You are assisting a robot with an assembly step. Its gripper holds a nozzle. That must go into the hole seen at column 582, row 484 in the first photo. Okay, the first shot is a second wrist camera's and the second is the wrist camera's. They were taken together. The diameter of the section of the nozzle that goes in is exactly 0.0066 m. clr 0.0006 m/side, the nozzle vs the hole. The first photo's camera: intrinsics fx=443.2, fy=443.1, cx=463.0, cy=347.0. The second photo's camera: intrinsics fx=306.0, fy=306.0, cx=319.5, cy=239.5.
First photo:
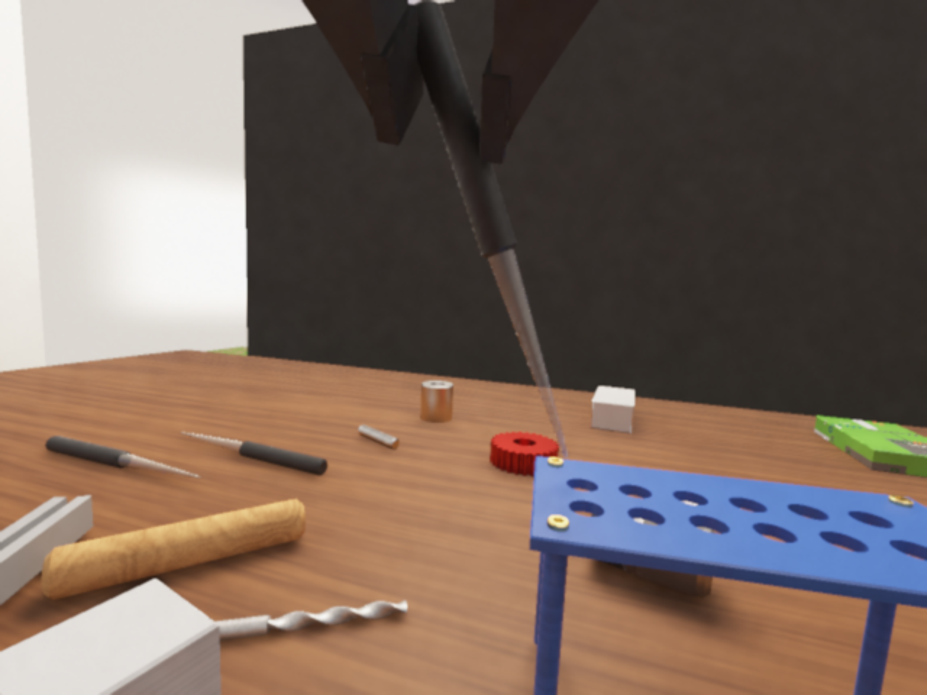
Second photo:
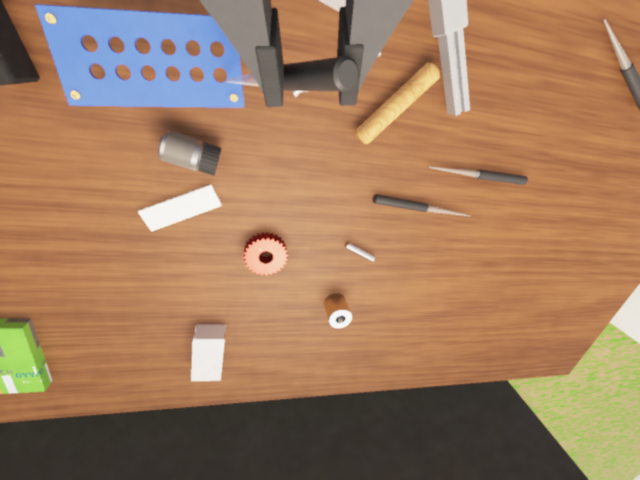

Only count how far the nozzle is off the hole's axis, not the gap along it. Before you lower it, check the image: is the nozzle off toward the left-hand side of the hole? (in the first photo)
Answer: Yes
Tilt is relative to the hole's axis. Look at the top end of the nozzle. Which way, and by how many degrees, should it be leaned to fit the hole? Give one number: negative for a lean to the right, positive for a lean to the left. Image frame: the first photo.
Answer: -21°
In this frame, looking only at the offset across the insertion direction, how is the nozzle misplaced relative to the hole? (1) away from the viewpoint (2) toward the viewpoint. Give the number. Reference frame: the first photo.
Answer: 1
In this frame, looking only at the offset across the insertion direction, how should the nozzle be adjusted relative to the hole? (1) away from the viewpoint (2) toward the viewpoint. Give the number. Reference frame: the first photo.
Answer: 2
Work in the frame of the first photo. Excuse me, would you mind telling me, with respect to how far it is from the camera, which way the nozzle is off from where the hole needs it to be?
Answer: Too far from the camera
